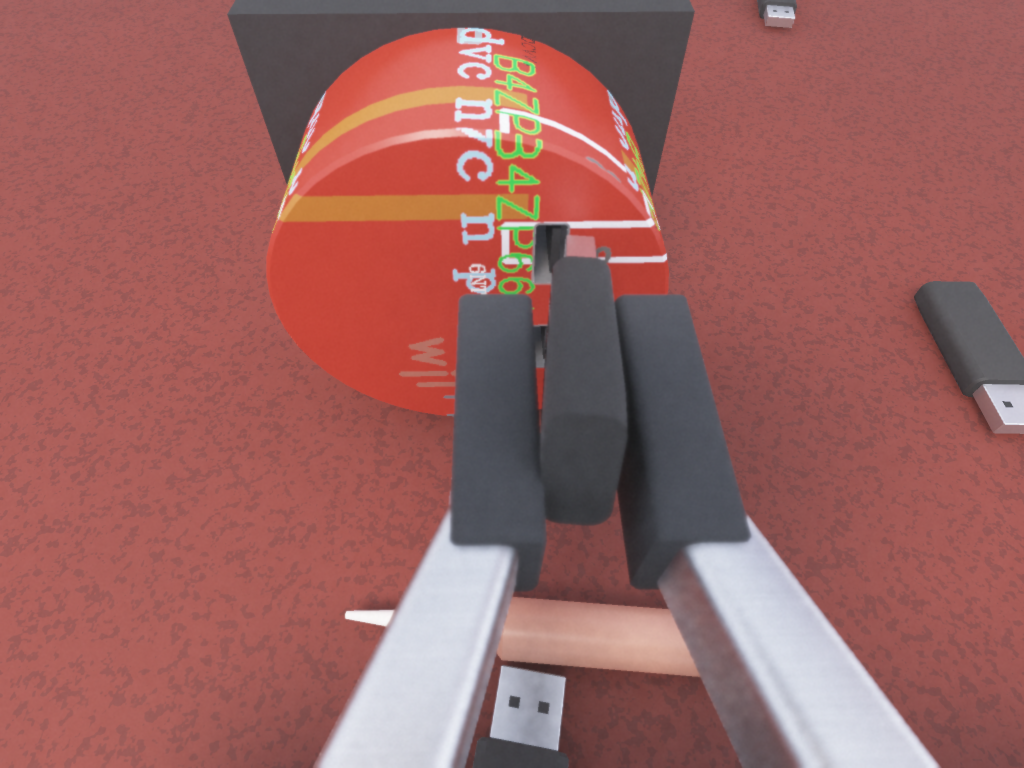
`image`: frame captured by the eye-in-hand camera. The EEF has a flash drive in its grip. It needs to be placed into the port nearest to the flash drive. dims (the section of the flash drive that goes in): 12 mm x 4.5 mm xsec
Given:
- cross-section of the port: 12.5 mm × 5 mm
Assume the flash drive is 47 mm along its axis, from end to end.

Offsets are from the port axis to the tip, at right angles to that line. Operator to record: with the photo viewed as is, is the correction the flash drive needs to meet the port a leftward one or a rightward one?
Leftward
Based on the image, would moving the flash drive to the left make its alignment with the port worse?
No
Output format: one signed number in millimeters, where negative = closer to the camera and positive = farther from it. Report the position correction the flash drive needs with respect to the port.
-0.9
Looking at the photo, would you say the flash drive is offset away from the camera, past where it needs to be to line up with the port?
Yes
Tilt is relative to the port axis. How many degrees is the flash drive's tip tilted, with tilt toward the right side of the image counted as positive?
3°
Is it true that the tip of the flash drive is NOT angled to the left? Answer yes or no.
yes
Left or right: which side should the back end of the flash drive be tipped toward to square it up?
Right
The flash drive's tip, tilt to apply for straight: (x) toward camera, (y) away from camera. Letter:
x
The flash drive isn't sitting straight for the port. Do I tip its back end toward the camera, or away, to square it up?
Away
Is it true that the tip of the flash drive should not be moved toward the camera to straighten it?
No
